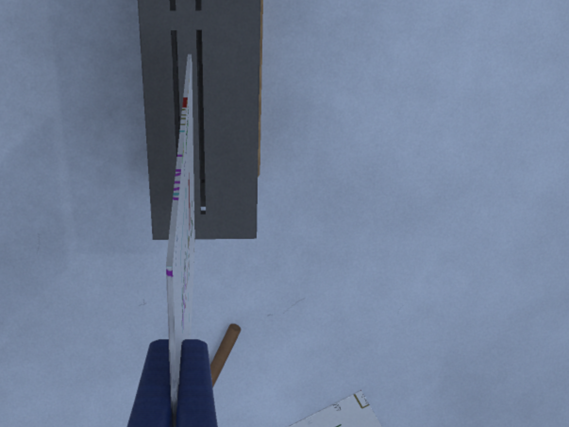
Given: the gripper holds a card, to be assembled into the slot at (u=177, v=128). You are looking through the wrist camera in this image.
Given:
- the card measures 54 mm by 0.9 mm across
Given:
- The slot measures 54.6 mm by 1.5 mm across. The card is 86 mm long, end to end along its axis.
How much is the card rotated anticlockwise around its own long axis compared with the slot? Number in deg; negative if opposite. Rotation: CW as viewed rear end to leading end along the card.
-1
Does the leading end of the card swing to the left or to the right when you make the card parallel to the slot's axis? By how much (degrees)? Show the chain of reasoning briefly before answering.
Leading end at [191, 157]
50 mm back along its center line: [183, 274]
If it were straight, that would be at [185, 274]
The difference has a component of 1.2 px to the left
At about 5.21 px/mm, that's 1.2 / 5.21 = 0.2 mm
Its rear end leans asin(0.2 / 50) = 0° that way
Final answer: 0°
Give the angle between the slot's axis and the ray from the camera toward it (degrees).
25°
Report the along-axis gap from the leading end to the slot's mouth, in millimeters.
17.6 mm
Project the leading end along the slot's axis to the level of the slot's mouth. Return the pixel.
[193, 128]
